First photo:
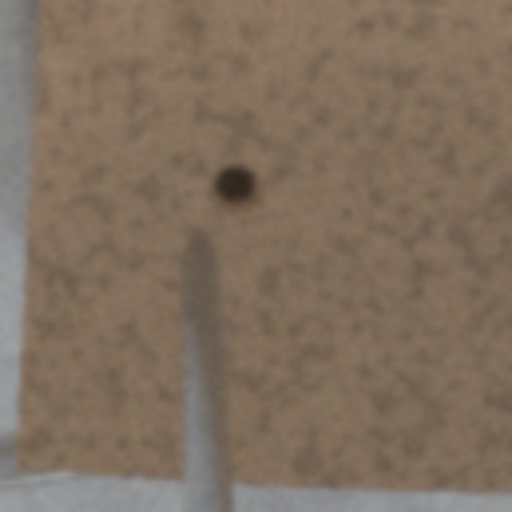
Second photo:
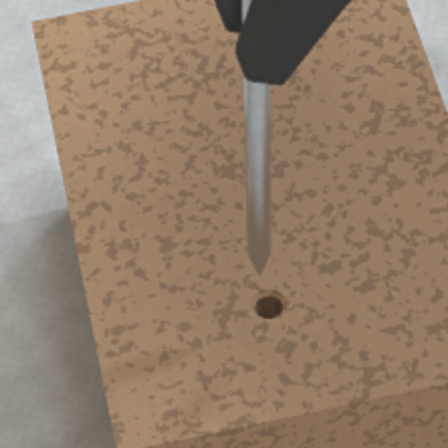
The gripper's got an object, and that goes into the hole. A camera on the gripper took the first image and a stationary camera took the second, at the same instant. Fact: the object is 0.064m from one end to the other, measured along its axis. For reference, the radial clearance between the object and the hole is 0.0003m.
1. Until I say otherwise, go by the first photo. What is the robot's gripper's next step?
Swing the object's tail end 3 degrees towards the camera, pivoting on its leading end. Move the object 2.9 mm right and 1.6 mm away from the camera. Then slide it straight in.
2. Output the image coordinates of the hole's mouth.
(235, 187)
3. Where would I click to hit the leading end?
(199, 229)
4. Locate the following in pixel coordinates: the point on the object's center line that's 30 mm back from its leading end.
(207, 482)
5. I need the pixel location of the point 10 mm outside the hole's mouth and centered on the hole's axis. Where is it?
(240, 244)
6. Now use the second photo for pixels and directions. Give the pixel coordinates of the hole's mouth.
(268, 304)
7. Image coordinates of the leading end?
(259, 274)
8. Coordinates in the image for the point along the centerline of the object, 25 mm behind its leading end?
(257, 123)
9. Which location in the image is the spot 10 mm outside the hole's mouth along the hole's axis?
(263, 253)
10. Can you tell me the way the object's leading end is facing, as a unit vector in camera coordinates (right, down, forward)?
[0.01, 0.59, 0.81]
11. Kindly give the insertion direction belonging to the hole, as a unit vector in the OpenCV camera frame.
[0.06, 0.58, 0.82]
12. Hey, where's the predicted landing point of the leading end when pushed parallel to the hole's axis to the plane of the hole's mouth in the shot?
(264, 327)
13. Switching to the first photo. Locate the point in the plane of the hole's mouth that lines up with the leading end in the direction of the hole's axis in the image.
(197, 171)
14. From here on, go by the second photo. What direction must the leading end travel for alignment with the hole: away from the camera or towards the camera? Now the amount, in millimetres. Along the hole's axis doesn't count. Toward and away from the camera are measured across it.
away, 3.2 mm
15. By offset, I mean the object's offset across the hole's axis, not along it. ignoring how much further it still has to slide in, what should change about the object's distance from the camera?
make it farther
